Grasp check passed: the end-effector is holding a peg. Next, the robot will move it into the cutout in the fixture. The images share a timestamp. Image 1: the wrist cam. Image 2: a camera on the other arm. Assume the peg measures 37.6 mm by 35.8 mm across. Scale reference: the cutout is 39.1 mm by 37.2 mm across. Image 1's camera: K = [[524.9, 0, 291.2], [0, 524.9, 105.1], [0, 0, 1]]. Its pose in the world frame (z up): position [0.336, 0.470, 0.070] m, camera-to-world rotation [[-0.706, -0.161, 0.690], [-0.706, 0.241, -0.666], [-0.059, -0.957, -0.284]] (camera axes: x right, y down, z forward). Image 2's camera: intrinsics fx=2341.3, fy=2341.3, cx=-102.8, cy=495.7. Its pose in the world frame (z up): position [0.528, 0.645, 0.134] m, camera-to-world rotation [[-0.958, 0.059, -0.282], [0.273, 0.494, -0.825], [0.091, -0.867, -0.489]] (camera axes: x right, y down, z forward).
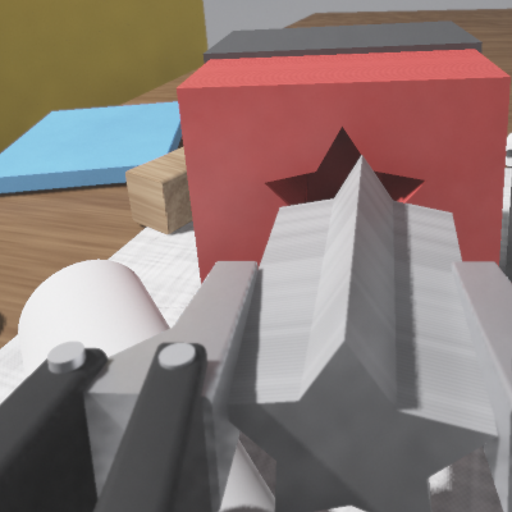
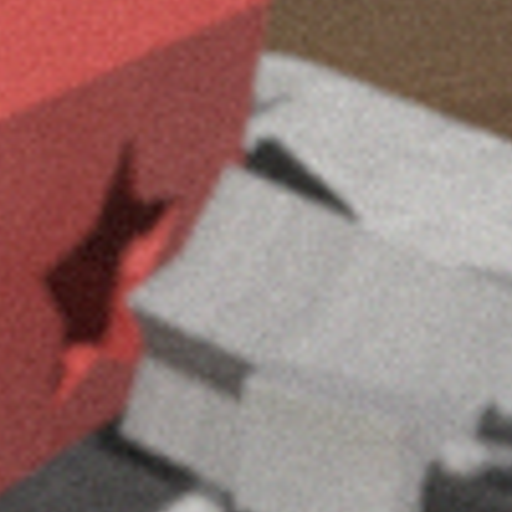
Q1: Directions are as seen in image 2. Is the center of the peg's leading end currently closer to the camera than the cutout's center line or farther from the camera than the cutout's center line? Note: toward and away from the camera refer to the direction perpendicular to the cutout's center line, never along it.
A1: farther
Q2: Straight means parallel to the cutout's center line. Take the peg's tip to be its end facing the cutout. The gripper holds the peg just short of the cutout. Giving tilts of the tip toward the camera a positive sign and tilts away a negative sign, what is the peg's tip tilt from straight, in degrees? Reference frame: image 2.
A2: -2°
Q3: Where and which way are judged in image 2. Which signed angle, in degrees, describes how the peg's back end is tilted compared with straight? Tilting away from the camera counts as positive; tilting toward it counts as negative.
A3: -2°
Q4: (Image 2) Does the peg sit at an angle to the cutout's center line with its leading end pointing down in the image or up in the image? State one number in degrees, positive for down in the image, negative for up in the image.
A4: -6
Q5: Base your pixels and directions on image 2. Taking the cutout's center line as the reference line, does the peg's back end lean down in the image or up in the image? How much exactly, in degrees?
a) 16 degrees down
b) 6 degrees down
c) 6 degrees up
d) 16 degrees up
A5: b
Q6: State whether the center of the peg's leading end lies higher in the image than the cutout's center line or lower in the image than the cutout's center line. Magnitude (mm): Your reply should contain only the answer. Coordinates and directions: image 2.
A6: 0.7 mm higher
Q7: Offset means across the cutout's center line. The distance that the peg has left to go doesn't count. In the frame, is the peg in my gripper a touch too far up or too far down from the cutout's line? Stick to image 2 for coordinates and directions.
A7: up
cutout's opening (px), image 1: [344, 205]
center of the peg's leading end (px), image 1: [364, 233]
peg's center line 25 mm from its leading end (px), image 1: [358, 314]
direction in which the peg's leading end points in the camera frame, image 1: [0.17, -0.36, 0.92]
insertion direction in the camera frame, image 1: [0.09, -0.29, 0.95]
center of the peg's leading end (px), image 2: [195, 302]
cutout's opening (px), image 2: [108, 277]
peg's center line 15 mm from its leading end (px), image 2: [291, 348]
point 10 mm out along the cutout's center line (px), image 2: [173, 300]
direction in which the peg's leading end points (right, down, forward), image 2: [-0.77, -0.44, 0.47]
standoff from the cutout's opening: 11.2 mm
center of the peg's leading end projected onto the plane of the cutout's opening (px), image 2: [122, 276]
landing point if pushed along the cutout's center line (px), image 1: [362, 209]
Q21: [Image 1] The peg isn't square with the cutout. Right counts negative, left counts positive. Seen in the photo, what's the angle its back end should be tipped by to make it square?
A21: -5°
